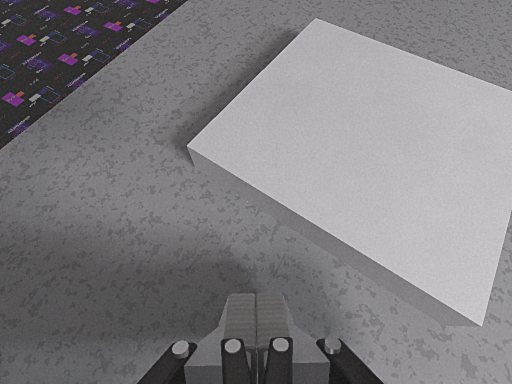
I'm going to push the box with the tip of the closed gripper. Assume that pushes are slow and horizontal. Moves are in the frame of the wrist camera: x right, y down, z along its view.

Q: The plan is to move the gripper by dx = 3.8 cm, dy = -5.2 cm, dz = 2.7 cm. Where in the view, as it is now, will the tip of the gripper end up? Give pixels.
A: (331, 188)

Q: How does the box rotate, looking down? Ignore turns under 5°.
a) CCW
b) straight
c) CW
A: b

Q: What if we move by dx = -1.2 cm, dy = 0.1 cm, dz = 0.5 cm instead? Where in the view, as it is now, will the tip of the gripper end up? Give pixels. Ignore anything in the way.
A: (227, 315)

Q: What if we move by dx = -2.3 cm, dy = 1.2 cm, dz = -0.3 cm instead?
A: (198, 354)
